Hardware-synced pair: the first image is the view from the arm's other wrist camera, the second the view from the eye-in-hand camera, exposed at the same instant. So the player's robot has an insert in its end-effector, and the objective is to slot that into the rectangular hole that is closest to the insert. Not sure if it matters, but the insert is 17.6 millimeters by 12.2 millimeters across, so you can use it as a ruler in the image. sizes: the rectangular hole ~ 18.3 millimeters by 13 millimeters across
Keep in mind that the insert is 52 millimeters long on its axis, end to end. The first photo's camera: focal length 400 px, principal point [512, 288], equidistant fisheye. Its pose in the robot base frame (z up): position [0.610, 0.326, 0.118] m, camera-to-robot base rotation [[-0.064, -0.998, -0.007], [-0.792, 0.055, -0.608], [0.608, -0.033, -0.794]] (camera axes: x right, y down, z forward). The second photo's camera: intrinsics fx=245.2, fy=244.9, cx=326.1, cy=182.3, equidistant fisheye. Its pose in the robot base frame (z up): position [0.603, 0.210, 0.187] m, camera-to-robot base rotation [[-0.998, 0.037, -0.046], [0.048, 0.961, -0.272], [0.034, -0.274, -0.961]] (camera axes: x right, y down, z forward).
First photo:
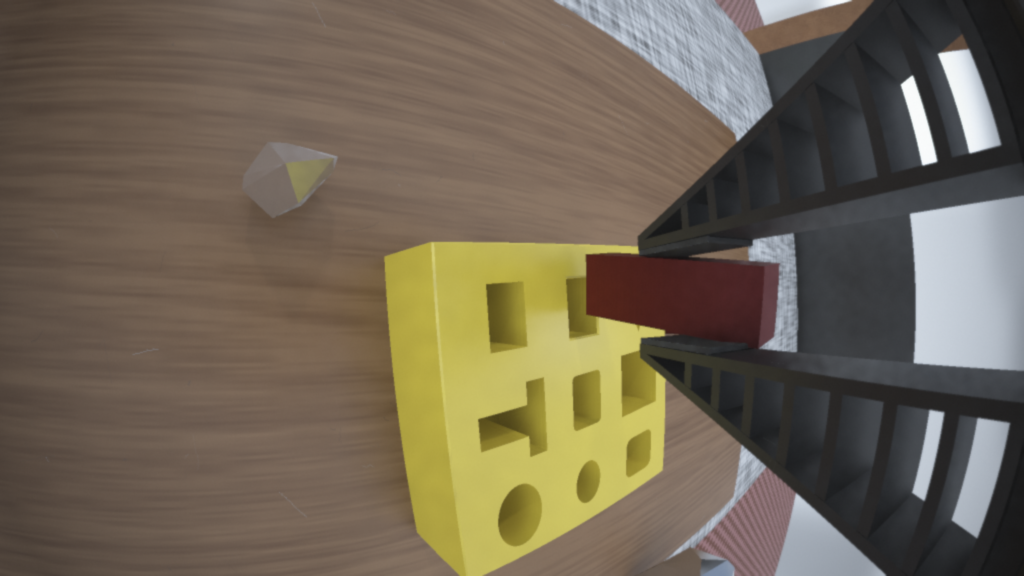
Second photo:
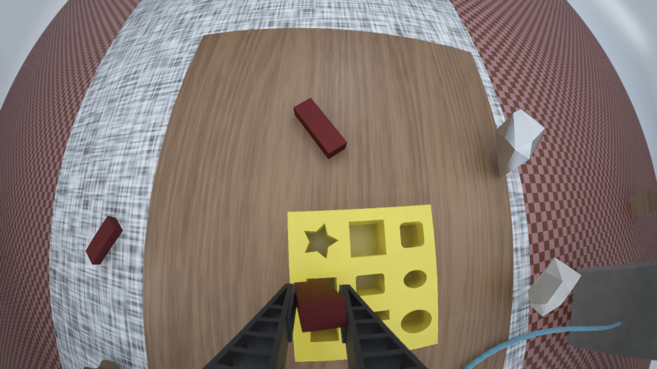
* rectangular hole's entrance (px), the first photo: [583, 306]
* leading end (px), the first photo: [599, 282]
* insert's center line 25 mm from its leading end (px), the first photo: [671, 291]
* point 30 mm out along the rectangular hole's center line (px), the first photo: [666, 306]
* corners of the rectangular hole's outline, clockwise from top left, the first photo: [567, 278], [595, 276], [598, 333], [570, 338]
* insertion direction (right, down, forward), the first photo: [-0.61, 0.03, 0.79]
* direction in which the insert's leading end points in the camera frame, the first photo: [-0.59, -0.10, 0.80]
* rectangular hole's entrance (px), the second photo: [321, 288]
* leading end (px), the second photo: [309, 291]
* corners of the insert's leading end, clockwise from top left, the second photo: [293, 282], [323, 279], [325, 299], [295, 302]
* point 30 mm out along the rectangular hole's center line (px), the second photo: [322, 297]
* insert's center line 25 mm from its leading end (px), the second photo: [314, 300]
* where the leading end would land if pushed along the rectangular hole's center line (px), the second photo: [310, 289]
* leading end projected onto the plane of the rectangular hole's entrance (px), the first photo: [581, 283]
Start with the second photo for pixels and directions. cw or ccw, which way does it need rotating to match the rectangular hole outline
cw
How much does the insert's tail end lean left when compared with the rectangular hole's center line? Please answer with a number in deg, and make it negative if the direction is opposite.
-8
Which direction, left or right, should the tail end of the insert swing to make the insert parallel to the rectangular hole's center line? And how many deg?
left, 8 deg
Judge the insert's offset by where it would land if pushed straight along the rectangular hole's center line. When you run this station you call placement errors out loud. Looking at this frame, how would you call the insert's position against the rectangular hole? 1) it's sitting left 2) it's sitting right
1
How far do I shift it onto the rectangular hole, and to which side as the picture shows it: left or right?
7.2 mm to the right
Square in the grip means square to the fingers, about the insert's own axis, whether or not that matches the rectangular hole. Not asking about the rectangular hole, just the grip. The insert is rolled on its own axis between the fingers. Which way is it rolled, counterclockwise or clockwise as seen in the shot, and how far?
Counterclockwise, 6°
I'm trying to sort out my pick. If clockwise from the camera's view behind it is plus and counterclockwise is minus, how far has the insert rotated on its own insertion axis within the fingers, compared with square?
-6°
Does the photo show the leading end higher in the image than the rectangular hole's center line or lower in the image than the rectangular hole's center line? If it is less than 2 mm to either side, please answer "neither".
neither
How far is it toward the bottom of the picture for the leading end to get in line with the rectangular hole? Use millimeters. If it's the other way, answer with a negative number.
-0.6
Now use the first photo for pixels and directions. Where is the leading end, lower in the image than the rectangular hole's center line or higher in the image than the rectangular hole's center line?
higher
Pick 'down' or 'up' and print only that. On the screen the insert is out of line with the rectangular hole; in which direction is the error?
up
